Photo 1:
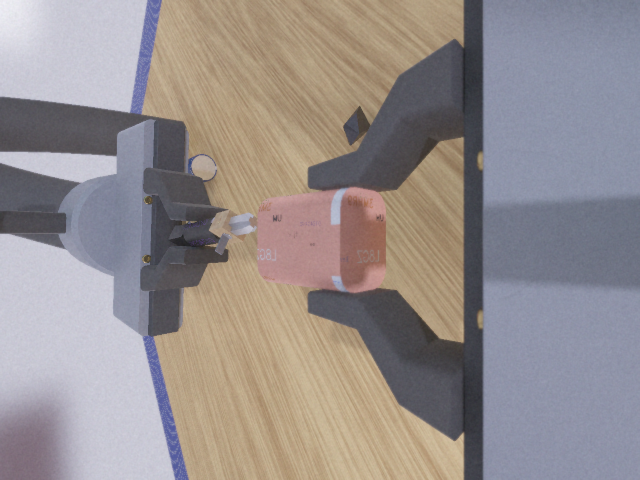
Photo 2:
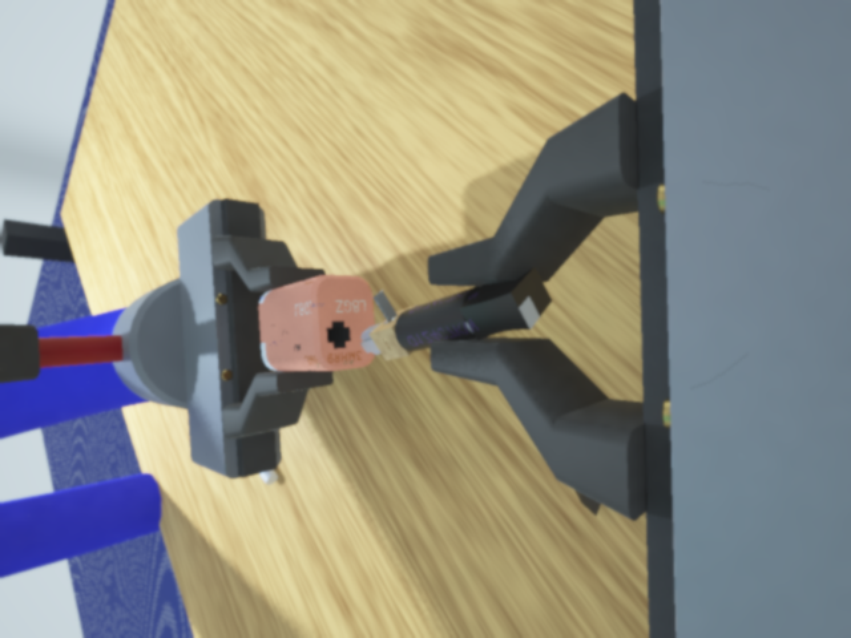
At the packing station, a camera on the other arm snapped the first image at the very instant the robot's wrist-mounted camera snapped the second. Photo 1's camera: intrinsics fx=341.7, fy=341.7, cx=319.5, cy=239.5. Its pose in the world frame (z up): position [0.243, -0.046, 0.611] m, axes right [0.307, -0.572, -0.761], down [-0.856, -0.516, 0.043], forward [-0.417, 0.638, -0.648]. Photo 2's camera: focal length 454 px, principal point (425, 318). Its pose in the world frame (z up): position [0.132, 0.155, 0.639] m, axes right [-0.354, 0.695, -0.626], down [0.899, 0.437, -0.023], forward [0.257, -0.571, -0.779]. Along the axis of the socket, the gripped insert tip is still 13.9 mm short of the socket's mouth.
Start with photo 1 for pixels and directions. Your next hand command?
Swing the gripped insert's back end 6.1° toward the top of the picture, pivoting on its tip. Roll it 29.8° clockwise, as seen from its back end. Shift the gripped insert 3.2 mm toward the bottom of the picture and 1.2 mm toward the viewer. Then guide it straight in.
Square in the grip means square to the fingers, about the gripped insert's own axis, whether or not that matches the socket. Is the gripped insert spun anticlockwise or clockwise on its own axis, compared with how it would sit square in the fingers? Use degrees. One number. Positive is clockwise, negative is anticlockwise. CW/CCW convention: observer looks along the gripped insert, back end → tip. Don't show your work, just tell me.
-30.0
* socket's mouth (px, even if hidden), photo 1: (273, 228)
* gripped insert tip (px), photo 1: (253, 221)
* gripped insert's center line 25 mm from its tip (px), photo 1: (220, 229)
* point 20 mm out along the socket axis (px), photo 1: (243, 229)
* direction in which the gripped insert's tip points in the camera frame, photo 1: [0.75, -0.11, -0.65]
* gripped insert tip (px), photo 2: (367, 342)
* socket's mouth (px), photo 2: (338, 334)
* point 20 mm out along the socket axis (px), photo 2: (375, 330)
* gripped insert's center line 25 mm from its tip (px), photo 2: (419, 328)
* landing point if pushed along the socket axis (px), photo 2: (342, 344)
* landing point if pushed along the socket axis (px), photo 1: (275, 220)
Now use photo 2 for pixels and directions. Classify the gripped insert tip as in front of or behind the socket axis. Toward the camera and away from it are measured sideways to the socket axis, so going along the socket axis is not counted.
behind
